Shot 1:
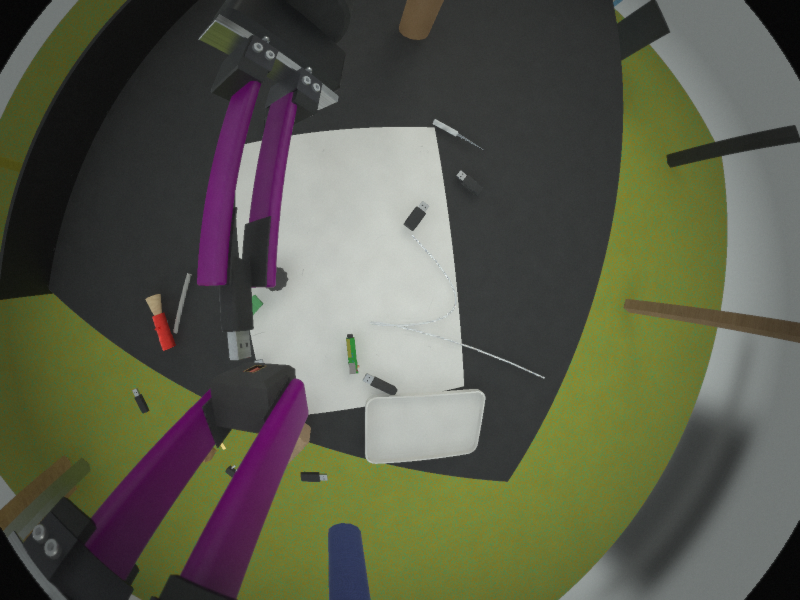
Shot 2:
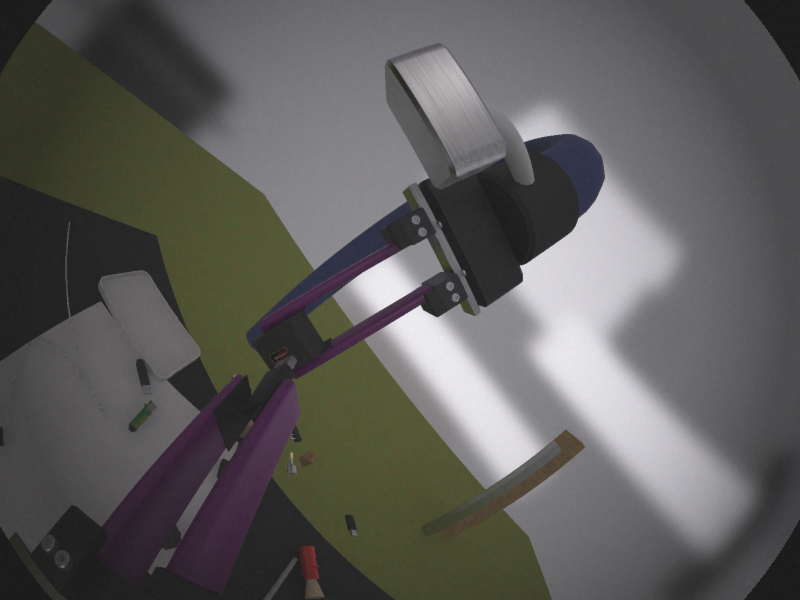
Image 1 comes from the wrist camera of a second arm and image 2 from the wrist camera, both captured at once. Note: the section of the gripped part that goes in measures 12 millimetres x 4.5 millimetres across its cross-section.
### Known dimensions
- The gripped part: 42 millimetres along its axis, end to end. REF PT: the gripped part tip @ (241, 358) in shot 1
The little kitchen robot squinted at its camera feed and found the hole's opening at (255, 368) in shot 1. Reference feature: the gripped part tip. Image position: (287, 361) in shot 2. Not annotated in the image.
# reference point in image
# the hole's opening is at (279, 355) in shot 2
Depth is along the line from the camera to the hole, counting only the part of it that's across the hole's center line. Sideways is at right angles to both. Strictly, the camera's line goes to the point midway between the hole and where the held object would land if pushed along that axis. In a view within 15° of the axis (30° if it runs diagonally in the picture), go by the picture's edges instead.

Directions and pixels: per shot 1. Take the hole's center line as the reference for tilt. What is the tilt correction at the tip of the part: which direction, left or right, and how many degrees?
Left, 3.0°

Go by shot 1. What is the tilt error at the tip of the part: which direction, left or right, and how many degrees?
Right, 3.0°

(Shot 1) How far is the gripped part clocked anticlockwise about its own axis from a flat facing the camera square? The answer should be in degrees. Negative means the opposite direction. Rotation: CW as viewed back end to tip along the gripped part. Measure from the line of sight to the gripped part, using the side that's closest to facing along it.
-30.8

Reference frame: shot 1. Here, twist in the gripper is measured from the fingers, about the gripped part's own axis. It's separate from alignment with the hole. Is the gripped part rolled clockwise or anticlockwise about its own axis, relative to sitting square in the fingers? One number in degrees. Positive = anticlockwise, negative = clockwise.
29.2

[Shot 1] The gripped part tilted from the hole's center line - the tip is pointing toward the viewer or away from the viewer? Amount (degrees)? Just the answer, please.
6.0 degrees toward

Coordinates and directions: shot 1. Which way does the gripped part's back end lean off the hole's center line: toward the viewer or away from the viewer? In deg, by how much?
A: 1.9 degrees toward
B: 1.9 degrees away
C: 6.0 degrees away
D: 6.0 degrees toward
C

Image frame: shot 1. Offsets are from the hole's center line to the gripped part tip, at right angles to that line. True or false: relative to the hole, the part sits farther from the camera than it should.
False

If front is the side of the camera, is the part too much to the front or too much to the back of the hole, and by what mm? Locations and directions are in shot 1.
Too much to the front, 2.6 mm.
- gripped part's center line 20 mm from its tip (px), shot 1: (237, 312)
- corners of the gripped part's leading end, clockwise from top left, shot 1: (229, 360), (243, 357), (251, 356), (238, 360)
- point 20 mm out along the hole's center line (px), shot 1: (253, 323)
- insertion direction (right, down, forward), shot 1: [-0.01, 1.00, 0.00]
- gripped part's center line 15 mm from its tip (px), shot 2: (278, 377)
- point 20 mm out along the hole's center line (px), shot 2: (266, 371)
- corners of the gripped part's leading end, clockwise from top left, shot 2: (277, 362), (292, 354), (297, 360), (282, 368)
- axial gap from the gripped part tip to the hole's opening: 5.2 mm
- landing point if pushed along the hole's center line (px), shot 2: (290, 357)
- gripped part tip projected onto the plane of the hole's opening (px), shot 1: (241, 370)
